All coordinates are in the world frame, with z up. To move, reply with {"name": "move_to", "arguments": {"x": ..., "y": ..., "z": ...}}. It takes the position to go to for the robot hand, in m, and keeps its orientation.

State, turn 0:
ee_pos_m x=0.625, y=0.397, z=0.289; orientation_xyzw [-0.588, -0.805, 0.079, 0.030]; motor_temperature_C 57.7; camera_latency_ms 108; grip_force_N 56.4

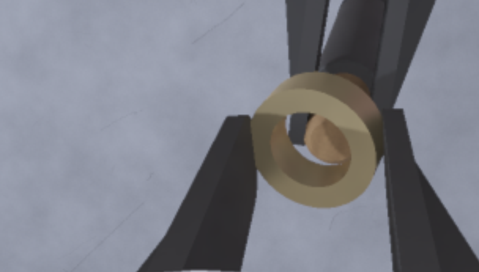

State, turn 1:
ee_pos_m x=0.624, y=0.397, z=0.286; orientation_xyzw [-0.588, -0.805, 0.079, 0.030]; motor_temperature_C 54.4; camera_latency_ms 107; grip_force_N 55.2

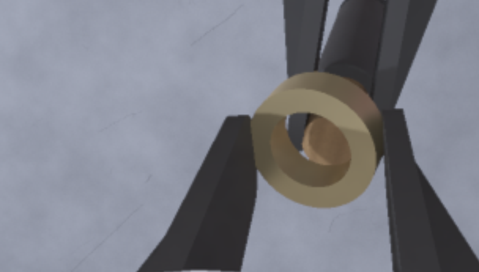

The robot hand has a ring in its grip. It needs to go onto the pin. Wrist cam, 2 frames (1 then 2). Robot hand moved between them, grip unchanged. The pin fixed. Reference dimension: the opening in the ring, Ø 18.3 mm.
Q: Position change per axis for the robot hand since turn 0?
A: x=-0.001, y=0.000, z=-0.003

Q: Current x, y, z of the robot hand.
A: x=0.624, y=0.397, z=0.286
